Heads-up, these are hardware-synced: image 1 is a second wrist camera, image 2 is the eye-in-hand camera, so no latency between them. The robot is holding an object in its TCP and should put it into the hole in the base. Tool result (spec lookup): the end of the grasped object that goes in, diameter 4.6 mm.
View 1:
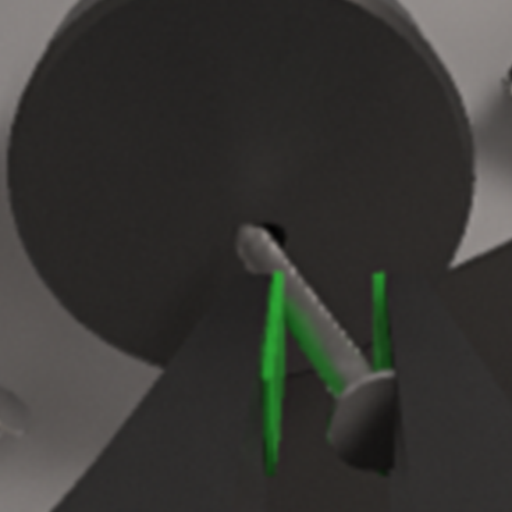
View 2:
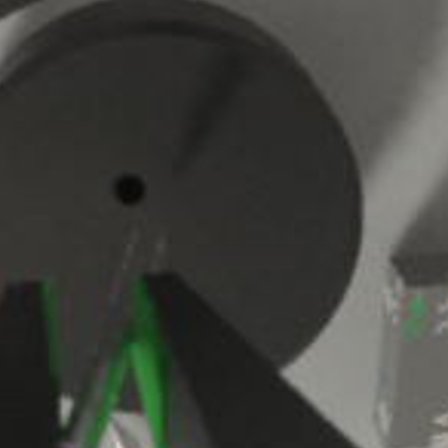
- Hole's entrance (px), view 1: [268, 239]
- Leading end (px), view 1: [241, 227]
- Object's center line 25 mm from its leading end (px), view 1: [287, 291]
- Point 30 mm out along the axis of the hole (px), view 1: [280, 346]
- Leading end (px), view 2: [156, 216]
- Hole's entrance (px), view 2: [130, 190]
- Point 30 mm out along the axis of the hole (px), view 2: [134, 275]
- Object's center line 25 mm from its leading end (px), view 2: [126, 307]
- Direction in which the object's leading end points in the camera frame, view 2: [0.29, -0.41, 0.87]
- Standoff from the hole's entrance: 2.7 mm
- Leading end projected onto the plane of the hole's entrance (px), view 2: [155, 209]
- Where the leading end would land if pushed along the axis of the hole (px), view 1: [241, 219]
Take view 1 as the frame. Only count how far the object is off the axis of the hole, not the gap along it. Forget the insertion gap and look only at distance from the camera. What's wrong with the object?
Too close to the camera.
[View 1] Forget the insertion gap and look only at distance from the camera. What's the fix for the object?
Move it away from the camera.
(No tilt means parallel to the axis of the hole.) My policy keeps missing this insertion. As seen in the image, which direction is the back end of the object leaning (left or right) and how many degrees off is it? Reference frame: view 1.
Right, 11 degrees
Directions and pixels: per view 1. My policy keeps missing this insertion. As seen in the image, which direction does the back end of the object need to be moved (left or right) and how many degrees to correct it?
Left, 11 degrees
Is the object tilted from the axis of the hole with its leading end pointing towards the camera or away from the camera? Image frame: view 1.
Away
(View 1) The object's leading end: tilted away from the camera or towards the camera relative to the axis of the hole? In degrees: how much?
5° away
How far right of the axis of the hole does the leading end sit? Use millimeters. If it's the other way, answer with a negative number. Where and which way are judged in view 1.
-3.6
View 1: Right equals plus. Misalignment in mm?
-3.6 mm
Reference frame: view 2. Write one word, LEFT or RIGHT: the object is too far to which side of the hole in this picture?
RIGHT
